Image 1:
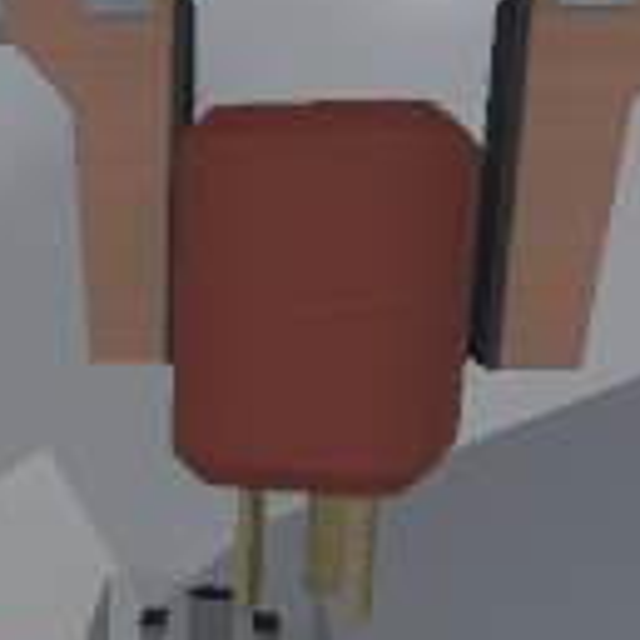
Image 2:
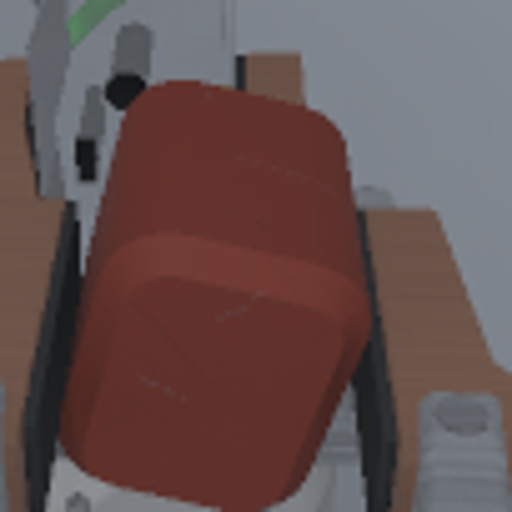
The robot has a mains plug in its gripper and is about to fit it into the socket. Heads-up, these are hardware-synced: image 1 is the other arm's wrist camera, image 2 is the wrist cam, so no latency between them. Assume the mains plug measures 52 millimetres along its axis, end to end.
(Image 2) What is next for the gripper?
Twist the mains plug 16° counterclockwise, as seen from its tail end. Move the mains plug 12 mm left and 1 mm away from the camera. Then push it straight in.
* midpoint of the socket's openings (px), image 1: (210, 606)
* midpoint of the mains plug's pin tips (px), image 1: (312, 603)
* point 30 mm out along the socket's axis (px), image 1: (218, 344)
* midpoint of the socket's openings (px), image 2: (129, 129)
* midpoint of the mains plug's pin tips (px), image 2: (213, 134)
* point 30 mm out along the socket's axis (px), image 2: (111, 259)
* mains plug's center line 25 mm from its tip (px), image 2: (211, 242)
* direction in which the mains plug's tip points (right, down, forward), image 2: [0.10, -0.52, 0.85]
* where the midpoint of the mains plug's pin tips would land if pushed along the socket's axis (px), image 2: (213, 131)
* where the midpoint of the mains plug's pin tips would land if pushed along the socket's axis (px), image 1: (311, 611)
